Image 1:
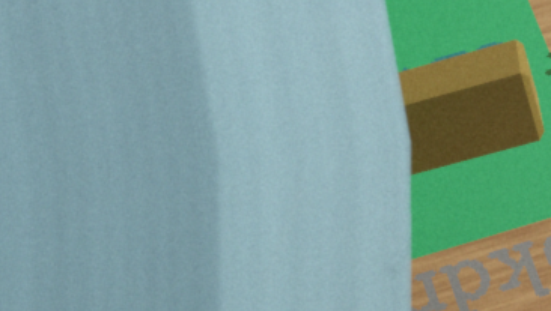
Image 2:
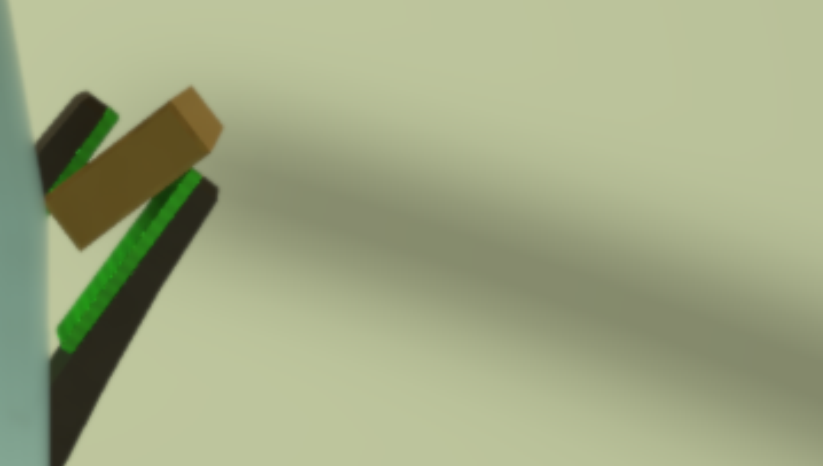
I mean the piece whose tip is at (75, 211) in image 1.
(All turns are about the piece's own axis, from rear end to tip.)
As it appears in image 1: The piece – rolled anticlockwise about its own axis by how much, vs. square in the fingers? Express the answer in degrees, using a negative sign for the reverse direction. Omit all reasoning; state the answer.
15
